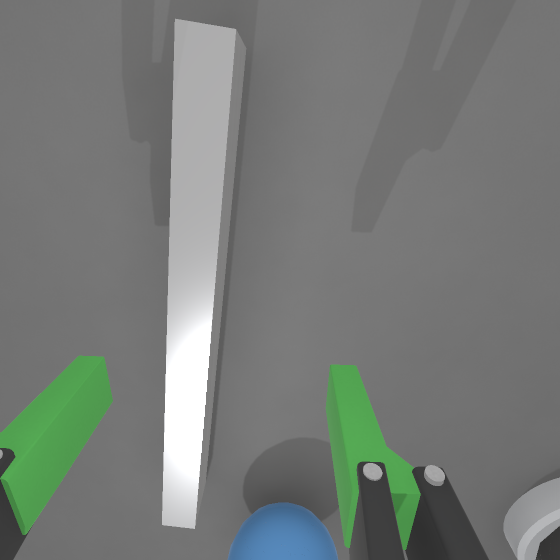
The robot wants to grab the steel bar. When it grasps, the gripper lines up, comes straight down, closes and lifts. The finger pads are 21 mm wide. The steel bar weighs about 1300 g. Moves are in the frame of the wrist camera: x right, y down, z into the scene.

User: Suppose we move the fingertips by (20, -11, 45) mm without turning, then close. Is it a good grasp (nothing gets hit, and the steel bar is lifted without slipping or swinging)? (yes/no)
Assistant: no

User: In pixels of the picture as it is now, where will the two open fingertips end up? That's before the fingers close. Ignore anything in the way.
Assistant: (190, 334) and (354, 339)

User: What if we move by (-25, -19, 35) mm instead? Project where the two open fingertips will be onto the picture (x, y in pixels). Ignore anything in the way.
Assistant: (91, 318) and (264, 324)

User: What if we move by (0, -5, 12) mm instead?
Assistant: (122, 360) and (323, 367)

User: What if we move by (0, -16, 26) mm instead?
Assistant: (136, 327) and (319, 334)

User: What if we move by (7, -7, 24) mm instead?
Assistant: (149, 350) and (336, 356)

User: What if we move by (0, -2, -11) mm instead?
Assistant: (94, 383) and (331, 391)

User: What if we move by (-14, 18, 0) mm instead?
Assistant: (70, 427) and (289, 435)
